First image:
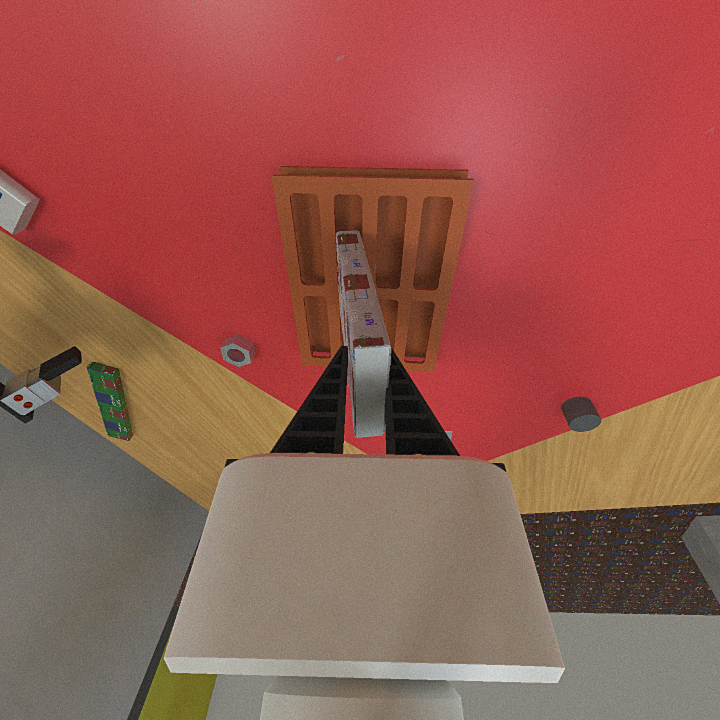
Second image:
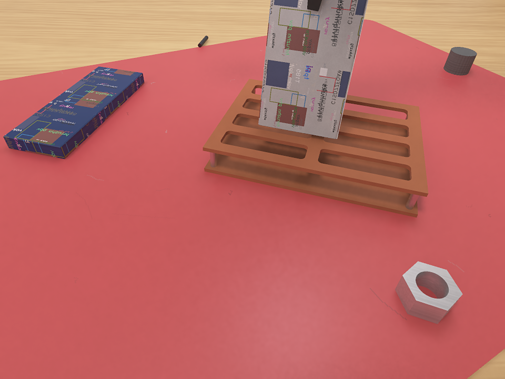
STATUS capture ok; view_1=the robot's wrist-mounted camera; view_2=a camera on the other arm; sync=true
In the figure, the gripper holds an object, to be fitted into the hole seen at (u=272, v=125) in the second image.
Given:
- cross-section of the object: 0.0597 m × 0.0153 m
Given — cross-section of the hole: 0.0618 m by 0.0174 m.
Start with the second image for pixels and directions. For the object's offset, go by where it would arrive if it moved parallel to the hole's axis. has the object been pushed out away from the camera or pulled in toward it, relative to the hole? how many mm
pulled in toward the camera, 3.4 mm

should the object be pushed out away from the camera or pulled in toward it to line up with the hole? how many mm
pushed out away from the camera, 3.4 mm

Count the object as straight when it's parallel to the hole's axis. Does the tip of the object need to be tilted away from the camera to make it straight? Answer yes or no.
yes

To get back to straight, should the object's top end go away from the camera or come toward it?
Toward

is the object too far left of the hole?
no

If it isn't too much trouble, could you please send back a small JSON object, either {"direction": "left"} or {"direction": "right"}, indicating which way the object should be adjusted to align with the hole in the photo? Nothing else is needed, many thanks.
{"direction": "left"}

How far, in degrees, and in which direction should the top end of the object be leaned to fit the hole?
2° to the left
